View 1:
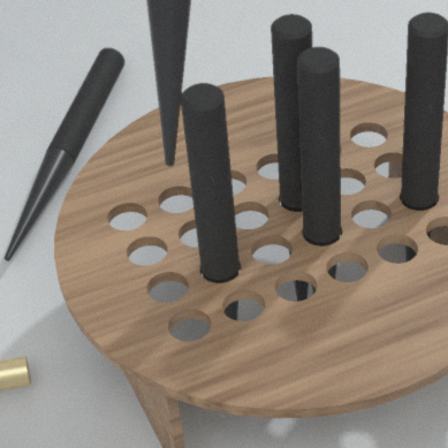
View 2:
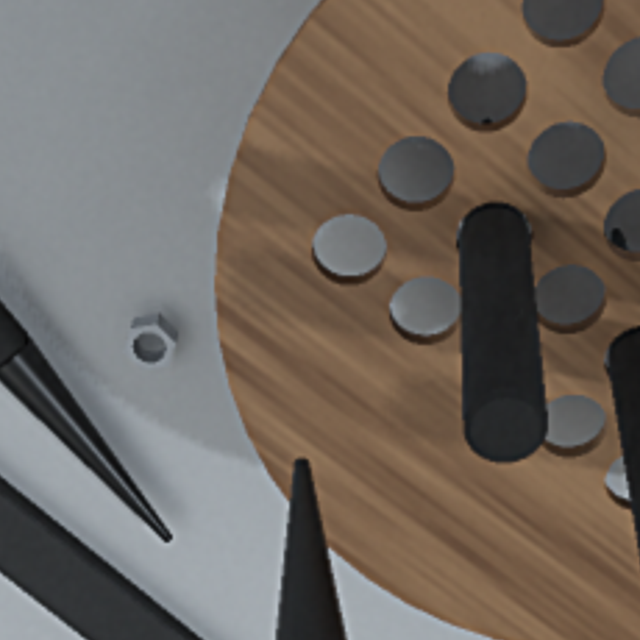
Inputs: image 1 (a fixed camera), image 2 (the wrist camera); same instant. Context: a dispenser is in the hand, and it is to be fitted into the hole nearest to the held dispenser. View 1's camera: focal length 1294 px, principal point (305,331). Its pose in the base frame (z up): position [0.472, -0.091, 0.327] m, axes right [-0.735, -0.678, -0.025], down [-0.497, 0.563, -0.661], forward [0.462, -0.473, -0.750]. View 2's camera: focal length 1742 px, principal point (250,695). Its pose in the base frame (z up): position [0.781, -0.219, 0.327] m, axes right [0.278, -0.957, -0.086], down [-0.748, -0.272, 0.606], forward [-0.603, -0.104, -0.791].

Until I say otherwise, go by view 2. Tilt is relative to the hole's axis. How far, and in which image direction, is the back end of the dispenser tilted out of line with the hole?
6° to the right
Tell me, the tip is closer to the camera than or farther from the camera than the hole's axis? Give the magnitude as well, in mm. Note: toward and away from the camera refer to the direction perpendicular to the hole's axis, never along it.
4 mm farther
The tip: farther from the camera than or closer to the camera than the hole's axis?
farther
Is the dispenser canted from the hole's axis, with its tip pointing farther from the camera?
no
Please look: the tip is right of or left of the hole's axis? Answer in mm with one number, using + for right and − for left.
-3
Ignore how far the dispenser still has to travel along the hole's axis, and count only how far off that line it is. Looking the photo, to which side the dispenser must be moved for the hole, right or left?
Right
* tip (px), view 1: (169,163)
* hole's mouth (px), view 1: (189,325)
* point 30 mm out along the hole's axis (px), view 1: (179,250)
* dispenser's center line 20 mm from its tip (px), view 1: (169,95)
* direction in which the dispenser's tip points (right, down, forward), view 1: [-0.07, 0.70, 0.71]
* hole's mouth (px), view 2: (349,250)
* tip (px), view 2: (301,464)
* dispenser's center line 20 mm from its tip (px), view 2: (306,550)
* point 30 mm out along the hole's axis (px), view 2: (340,330)
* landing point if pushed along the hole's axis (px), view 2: (326,269)
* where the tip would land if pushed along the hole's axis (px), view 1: (193,337)
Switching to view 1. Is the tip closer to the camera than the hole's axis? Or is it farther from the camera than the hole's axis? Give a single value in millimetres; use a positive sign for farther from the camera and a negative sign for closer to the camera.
-5
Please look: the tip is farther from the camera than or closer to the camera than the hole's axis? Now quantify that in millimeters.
5 mm closer
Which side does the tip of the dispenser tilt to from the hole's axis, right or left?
left
